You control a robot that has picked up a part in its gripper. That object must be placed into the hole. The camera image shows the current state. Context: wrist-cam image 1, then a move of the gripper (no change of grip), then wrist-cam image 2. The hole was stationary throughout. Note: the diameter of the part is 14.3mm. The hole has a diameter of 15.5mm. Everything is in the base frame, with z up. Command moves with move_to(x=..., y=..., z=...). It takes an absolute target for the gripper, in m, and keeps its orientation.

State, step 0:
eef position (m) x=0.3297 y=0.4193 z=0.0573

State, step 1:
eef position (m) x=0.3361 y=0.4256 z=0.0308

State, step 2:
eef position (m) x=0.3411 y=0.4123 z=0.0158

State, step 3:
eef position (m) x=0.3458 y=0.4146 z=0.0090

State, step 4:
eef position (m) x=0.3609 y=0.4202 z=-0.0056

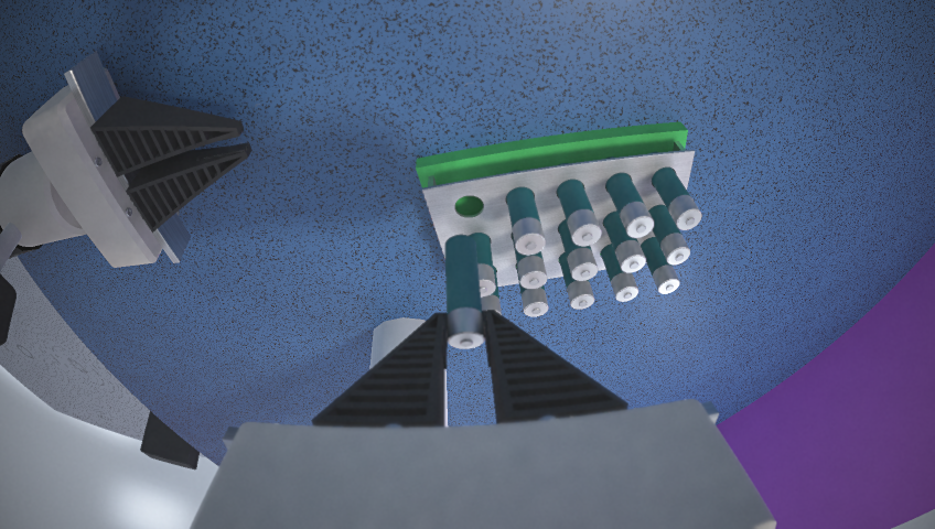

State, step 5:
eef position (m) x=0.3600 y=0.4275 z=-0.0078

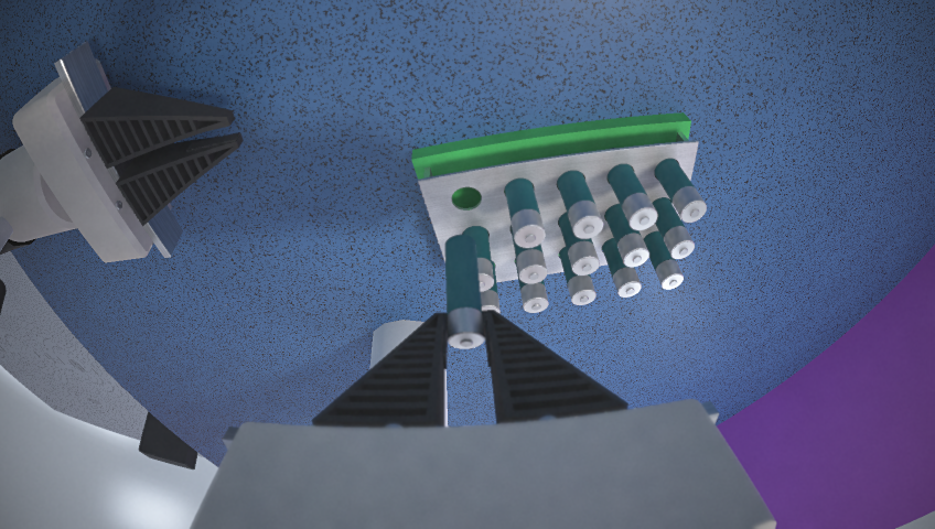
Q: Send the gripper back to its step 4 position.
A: move_to(x=0.3609, y=0.4202, z=-0.0056)
